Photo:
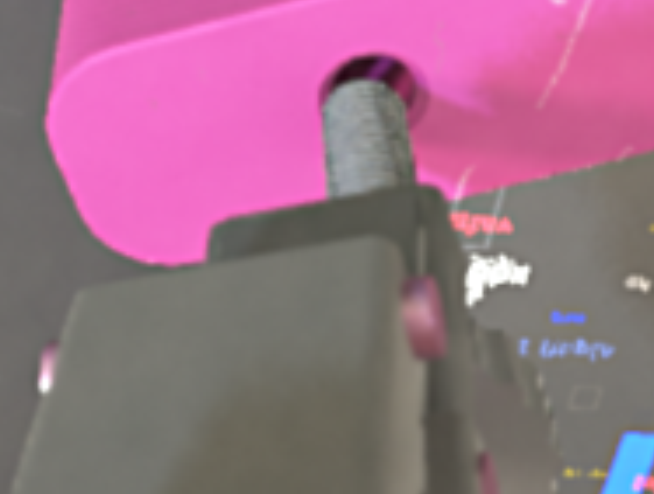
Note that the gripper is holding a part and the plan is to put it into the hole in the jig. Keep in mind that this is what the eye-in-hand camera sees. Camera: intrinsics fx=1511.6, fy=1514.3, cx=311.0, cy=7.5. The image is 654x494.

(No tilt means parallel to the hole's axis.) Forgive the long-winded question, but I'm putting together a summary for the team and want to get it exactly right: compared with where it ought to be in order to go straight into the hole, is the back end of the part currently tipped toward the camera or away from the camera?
Toward
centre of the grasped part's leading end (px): (363, 117)
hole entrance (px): (374, 97)
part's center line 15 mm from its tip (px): (371, 183)
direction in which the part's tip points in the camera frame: [-0.03, -0.40, 0.92]
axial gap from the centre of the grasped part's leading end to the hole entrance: 3 mm
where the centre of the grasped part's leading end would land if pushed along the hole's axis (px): (360, 100)
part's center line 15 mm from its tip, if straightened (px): (376, 200)
